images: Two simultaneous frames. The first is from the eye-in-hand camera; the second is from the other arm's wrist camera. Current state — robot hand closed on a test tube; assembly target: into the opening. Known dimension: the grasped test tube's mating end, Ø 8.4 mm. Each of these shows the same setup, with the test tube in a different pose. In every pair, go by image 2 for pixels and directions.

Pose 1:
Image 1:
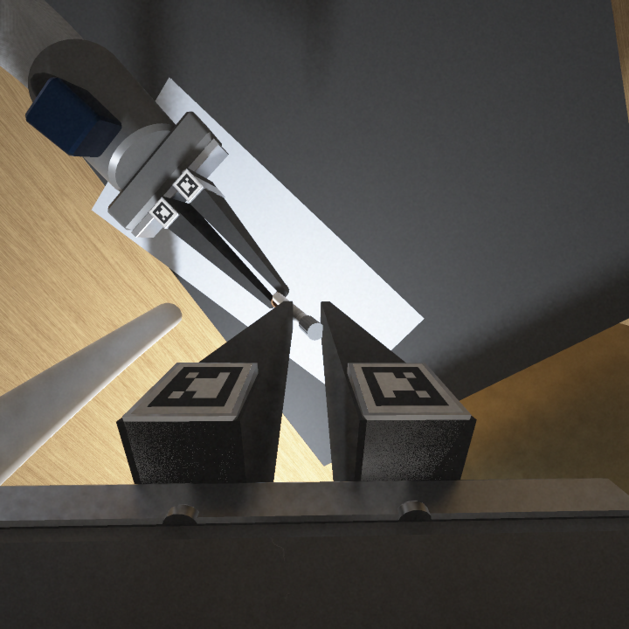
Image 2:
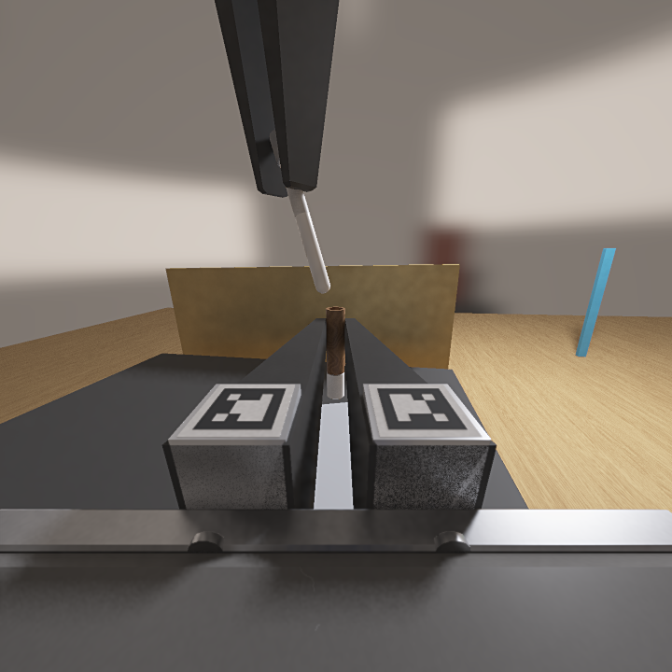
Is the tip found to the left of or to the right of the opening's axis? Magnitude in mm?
6.1 mm left

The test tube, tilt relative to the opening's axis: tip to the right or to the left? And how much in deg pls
16° right

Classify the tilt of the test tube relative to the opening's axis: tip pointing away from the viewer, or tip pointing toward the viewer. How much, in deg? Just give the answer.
15° toward

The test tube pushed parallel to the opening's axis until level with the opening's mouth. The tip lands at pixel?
(325, 310)

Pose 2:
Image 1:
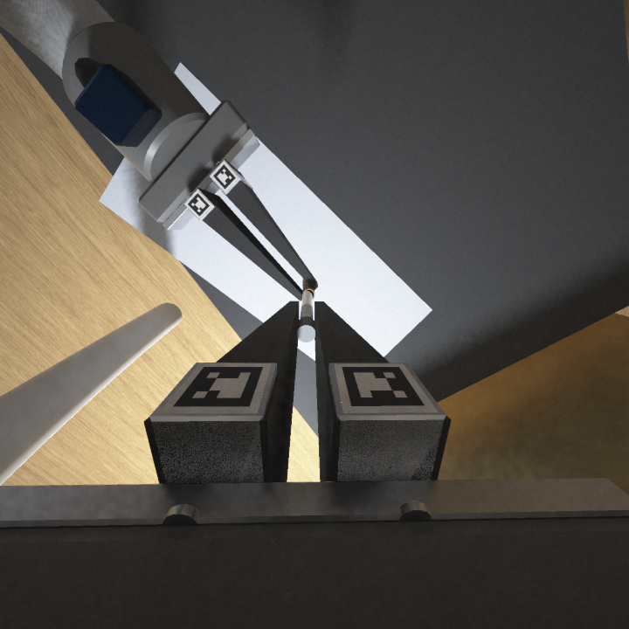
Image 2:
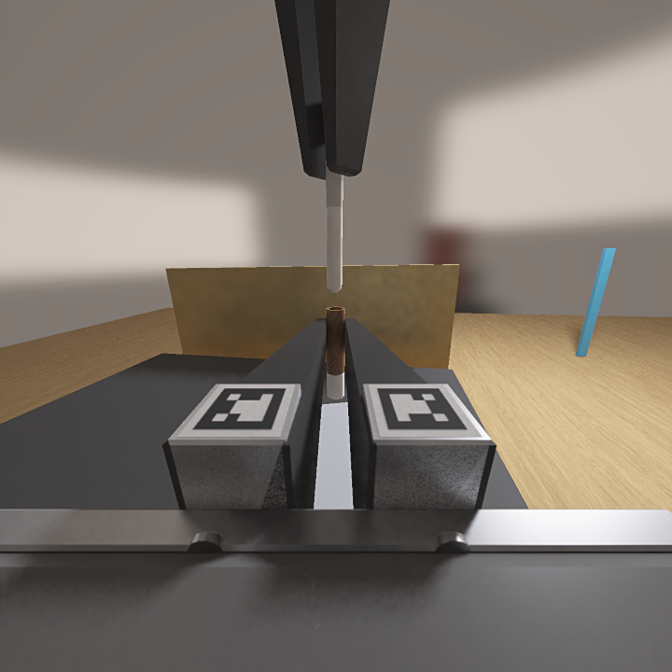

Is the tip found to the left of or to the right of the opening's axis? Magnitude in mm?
0.6 mm left

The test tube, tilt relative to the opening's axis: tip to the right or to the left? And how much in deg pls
0°

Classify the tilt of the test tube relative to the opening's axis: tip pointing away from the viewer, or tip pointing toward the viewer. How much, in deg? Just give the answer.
3° away

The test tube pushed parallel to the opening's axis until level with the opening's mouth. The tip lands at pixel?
(334, 309)

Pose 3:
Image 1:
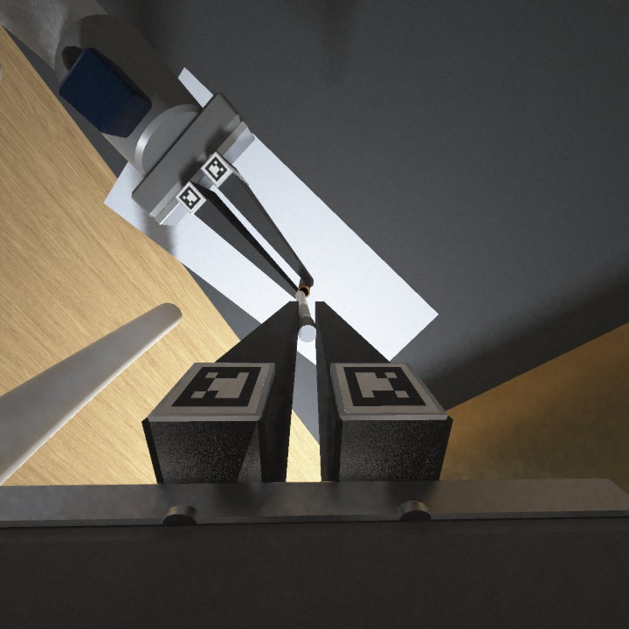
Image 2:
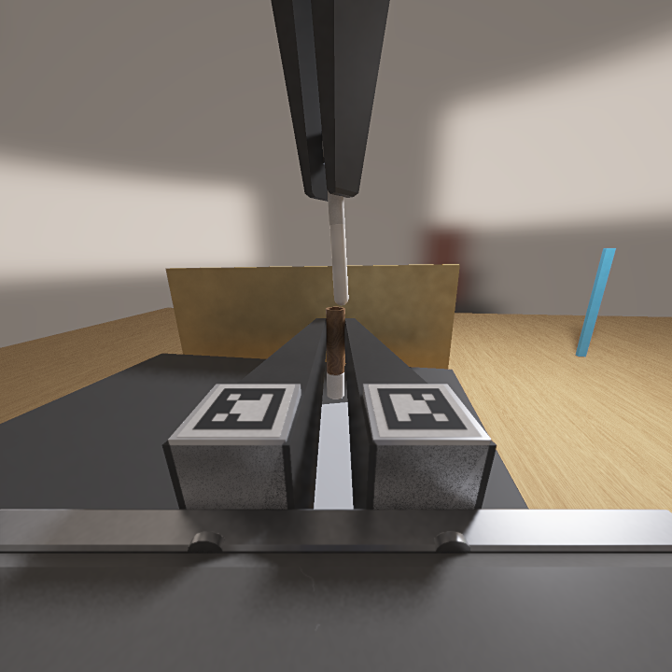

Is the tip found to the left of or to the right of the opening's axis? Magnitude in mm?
3.6 mm right

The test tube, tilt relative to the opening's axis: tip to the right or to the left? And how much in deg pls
3° right

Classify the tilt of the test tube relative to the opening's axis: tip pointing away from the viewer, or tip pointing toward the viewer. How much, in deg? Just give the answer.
3° toward

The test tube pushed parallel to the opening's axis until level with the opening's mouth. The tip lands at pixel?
(341, 308)

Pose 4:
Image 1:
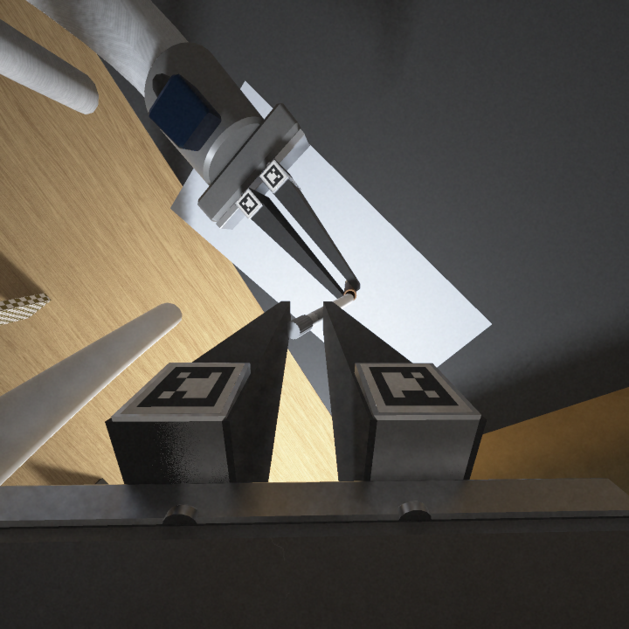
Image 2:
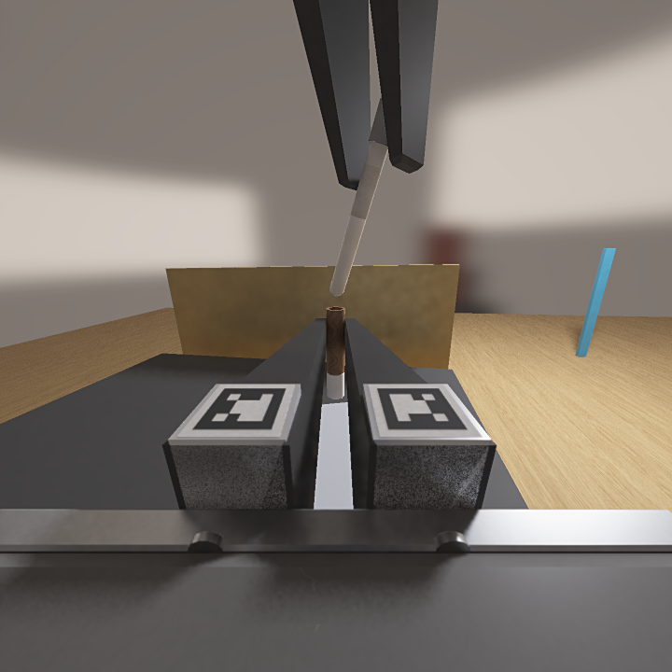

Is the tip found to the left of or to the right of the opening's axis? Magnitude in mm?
0.2 mm left

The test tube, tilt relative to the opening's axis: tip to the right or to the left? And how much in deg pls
15° left

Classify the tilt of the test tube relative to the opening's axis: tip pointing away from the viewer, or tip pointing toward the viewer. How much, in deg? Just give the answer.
15° away

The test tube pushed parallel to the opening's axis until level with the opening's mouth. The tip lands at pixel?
(335, 308)

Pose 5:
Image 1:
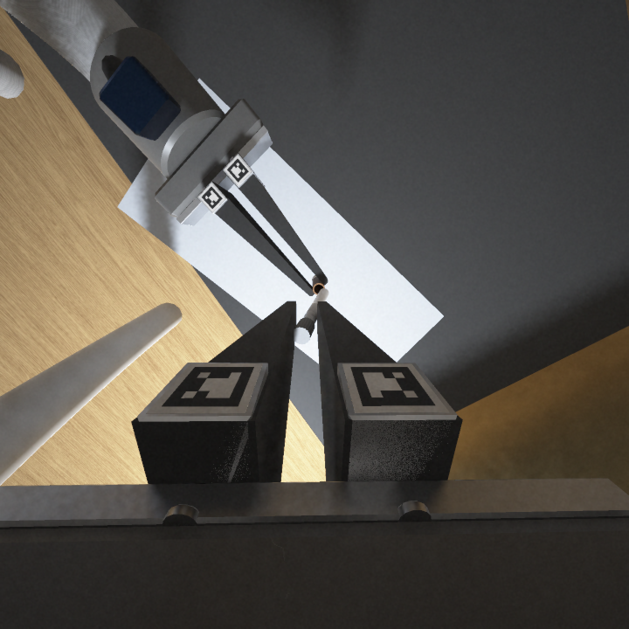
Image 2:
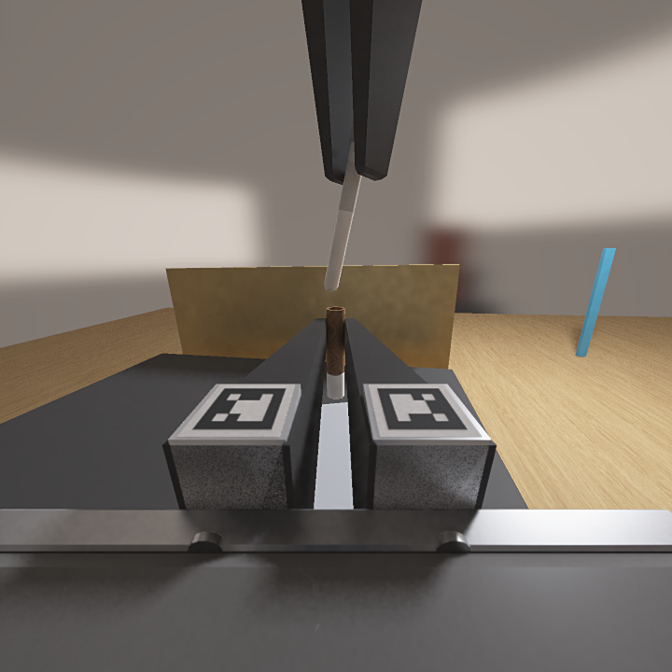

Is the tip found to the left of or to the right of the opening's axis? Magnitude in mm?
3.3 mm left

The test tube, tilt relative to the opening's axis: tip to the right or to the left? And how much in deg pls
12° left

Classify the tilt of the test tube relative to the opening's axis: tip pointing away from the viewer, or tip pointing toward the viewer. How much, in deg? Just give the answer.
5° away

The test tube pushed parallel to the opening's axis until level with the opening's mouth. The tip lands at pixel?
(330, 307)

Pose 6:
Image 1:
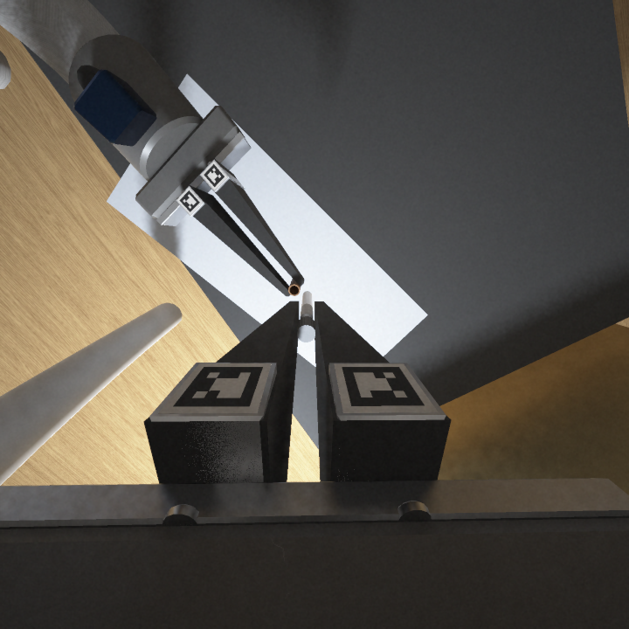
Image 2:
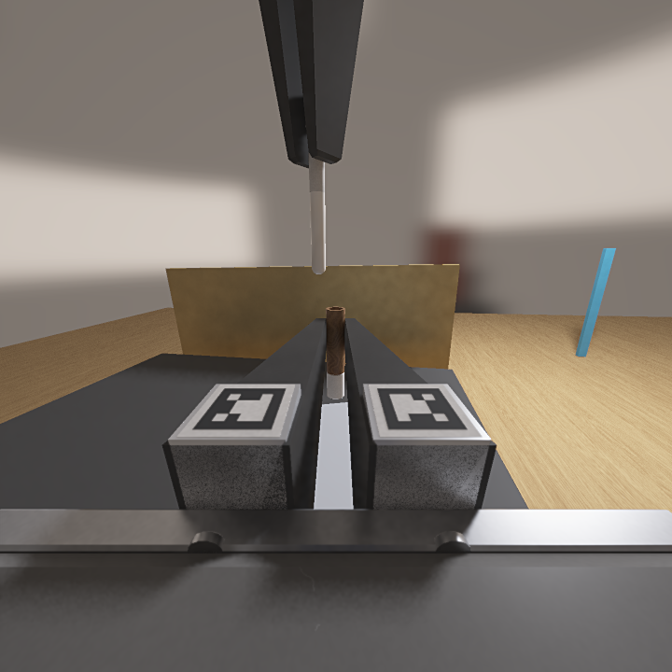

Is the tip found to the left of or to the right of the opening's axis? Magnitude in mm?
9.7 mm left

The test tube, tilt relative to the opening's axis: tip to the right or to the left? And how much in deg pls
0°

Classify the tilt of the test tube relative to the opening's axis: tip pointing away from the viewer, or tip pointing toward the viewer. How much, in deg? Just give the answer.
0°

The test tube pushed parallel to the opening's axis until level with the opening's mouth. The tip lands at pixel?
(319, 306)
